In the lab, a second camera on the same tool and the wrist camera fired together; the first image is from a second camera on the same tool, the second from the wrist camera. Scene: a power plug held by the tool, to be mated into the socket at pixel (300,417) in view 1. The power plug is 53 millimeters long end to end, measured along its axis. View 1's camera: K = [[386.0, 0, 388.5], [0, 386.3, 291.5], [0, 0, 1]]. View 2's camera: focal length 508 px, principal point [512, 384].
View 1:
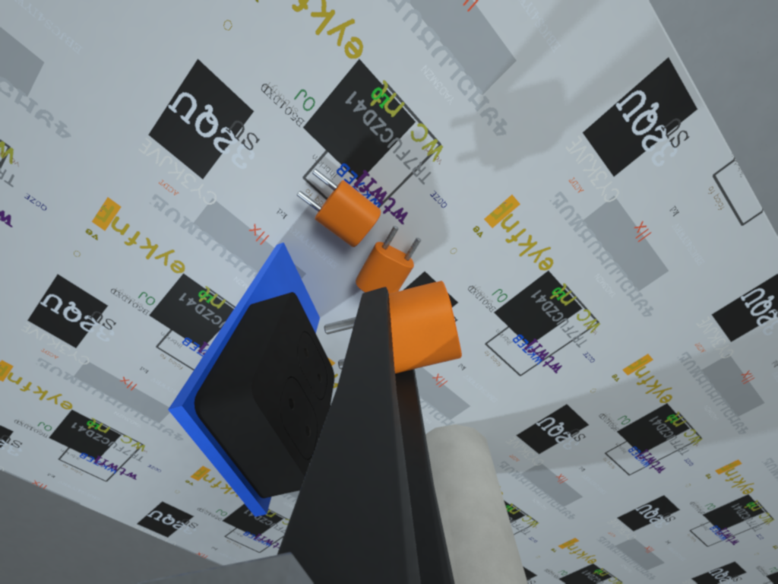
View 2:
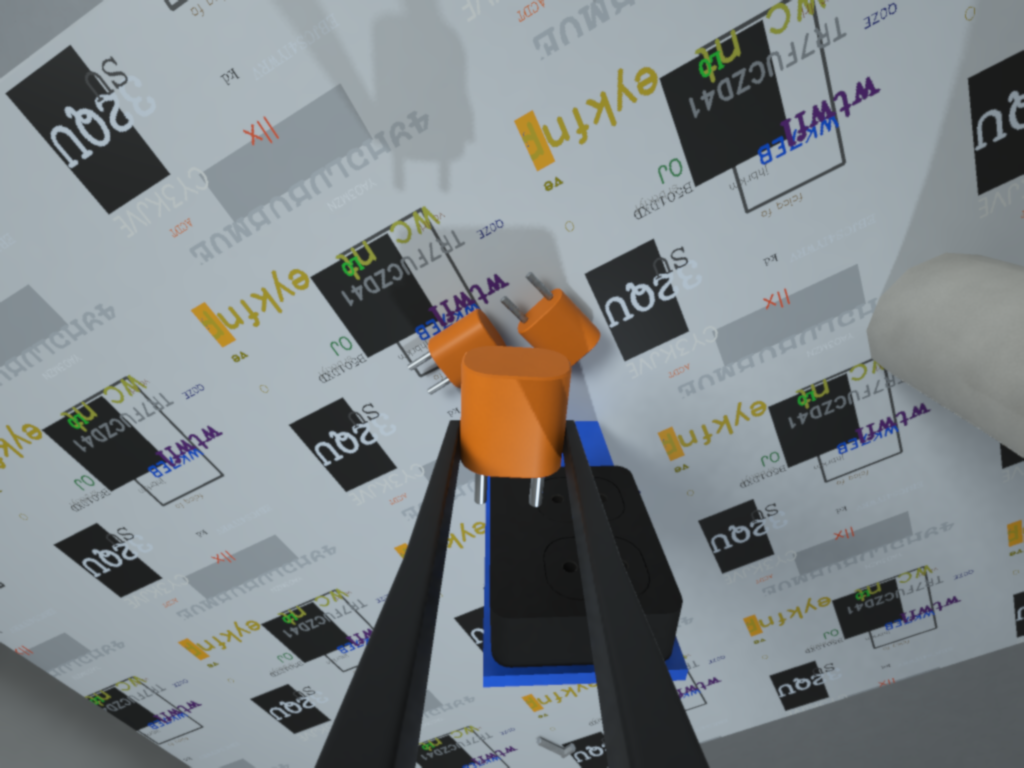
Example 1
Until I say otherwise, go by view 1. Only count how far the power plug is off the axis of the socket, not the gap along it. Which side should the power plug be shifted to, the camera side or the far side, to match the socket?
The far side, 19 mm.
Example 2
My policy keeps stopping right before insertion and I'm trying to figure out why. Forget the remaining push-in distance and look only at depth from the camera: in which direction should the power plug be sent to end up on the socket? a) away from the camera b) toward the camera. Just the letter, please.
a
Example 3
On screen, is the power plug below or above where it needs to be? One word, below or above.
above
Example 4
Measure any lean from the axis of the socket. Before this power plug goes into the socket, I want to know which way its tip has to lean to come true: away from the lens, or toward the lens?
Away from the lens
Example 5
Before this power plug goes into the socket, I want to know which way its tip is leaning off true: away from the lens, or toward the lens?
Toward the lens
